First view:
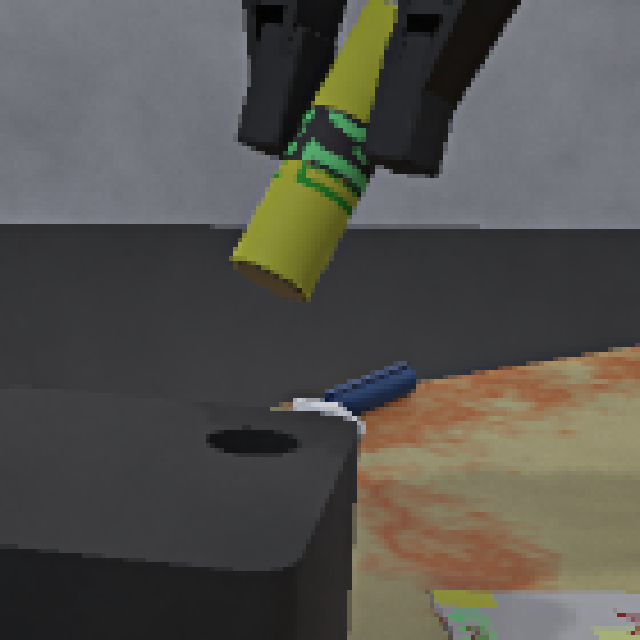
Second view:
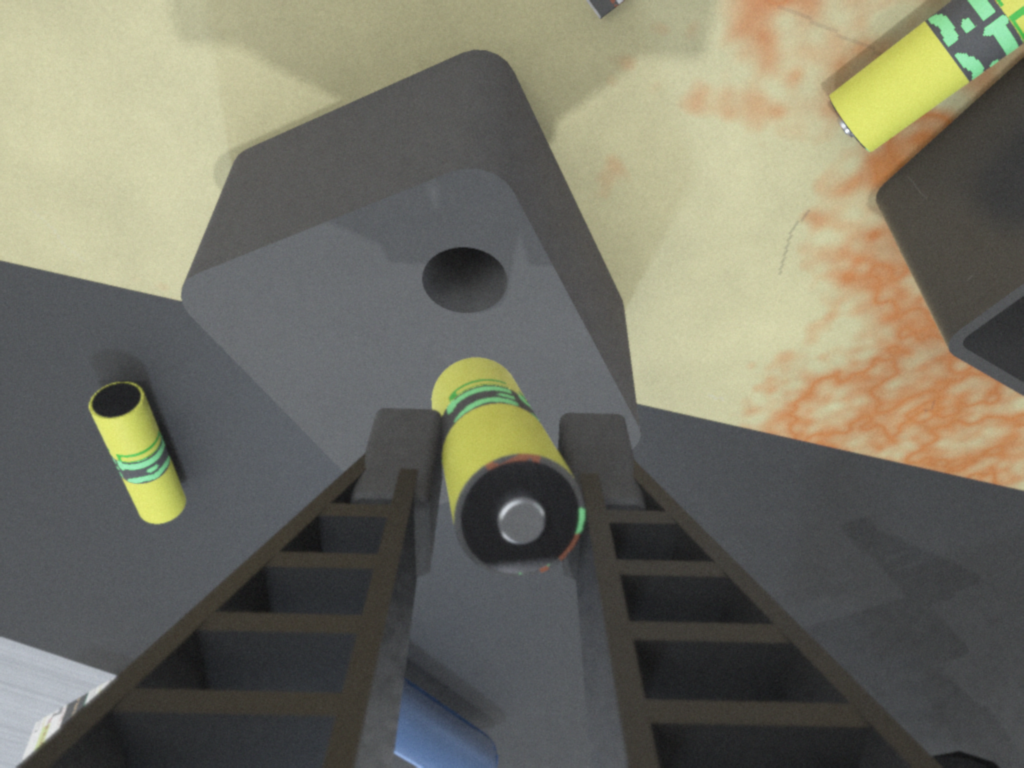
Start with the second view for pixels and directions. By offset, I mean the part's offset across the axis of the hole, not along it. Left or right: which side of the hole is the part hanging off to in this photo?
right
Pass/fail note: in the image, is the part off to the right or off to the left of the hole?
Off to the right
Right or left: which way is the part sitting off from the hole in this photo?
right
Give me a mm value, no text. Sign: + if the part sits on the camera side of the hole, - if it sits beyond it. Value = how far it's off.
-1.3
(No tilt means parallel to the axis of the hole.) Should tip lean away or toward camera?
toward
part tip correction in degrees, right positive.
6
